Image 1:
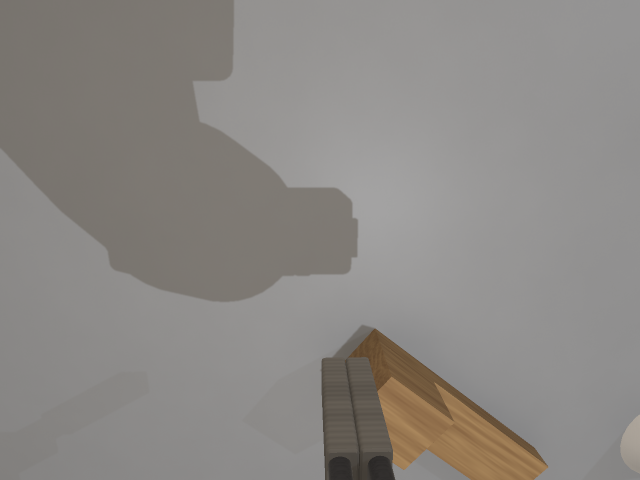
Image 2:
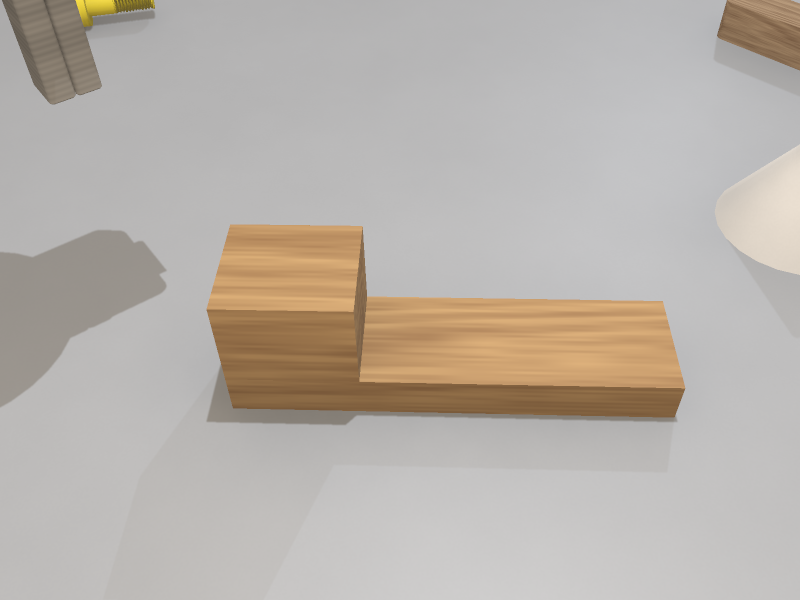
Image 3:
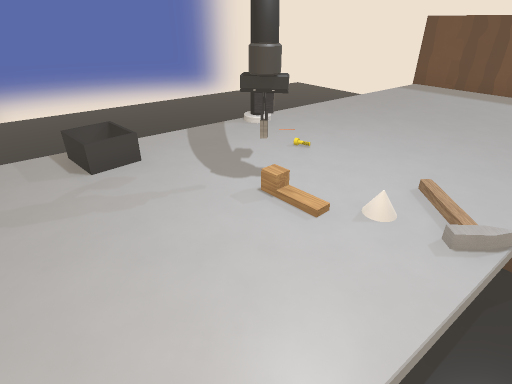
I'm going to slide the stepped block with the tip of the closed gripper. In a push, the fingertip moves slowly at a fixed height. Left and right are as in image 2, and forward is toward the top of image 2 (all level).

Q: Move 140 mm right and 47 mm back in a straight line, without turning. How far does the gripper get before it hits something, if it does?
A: All the way
